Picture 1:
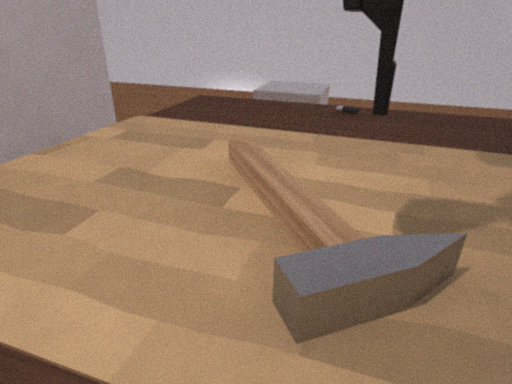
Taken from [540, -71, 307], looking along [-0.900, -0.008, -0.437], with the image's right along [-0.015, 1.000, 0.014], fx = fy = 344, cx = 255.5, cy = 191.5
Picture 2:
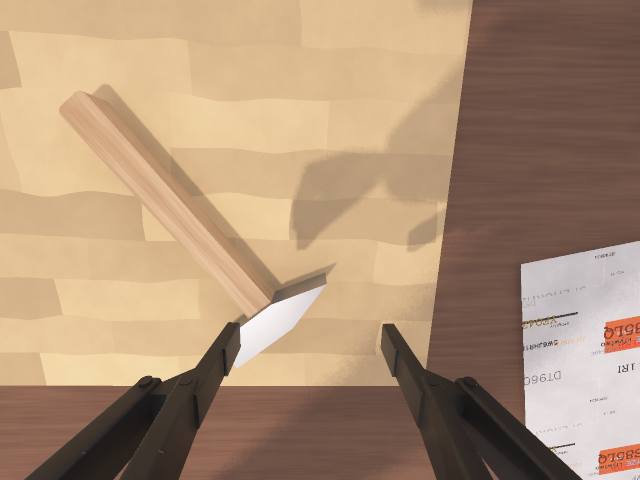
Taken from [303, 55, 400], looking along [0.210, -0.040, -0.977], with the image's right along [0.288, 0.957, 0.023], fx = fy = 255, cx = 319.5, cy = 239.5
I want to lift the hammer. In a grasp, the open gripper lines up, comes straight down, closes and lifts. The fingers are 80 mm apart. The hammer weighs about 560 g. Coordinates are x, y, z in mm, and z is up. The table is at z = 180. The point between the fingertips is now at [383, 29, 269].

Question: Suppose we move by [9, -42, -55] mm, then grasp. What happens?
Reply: The fingers miss it, and close on air.

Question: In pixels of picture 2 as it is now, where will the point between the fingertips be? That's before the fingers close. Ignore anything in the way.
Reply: [265, 318]

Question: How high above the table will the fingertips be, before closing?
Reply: 35 mm

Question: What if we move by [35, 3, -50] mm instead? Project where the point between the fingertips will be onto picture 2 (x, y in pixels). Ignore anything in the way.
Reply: [328, 335]
